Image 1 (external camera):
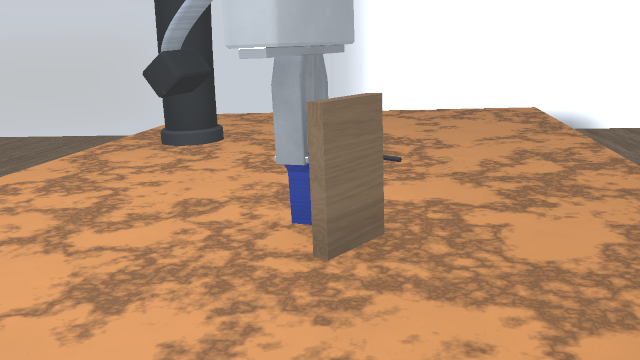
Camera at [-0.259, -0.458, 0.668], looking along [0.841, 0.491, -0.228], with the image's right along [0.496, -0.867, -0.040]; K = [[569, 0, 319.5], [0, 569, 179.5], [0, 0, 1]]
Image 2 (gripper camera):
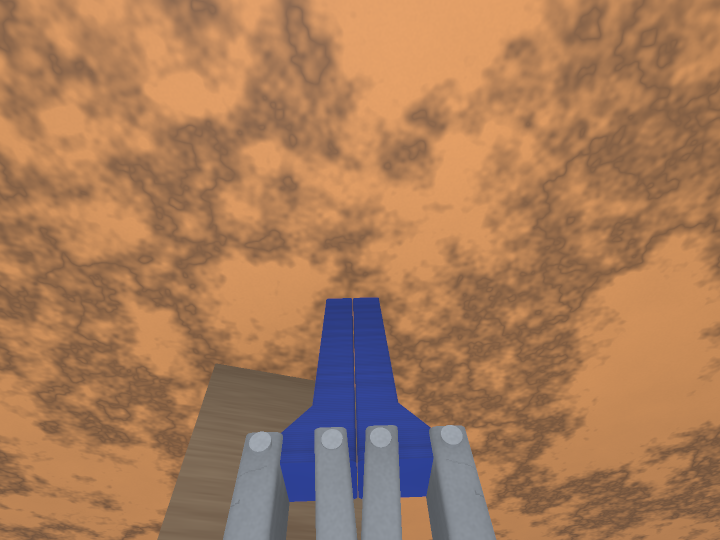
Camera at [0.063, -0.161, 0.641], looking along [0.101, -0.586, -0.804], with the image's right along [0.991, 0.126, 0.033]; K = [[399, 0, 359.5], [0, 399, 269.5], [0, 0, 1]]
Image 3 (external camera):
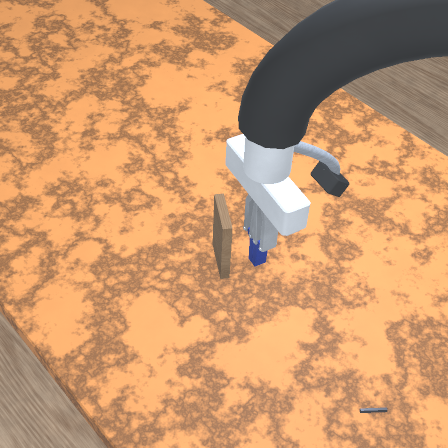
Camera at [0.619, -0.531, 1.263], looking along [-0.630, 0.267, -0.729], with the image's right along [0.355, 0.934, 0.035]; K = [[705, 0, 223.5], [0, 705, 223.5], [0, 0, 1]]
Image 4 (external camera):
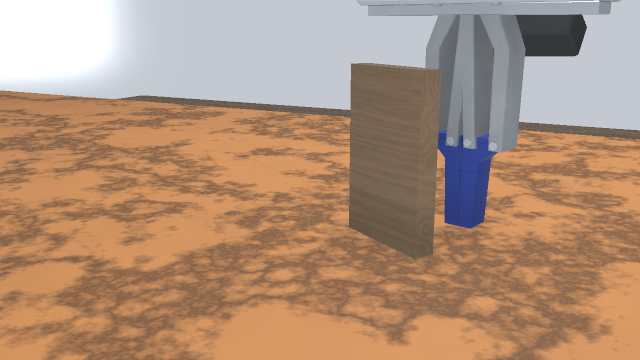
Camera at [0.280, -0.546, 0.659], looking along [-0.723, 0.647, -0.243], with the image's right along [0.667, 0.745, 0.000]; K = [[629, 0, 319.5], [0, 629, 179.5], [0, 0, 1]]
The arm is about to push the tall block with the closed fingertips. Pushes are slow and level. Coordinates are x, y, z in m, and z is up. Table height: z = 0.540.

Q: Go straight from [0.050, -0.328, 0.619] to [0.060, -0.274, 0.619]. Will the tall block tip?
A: Yes.

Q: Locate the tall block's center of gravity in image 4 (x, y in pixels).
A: [390, 156]
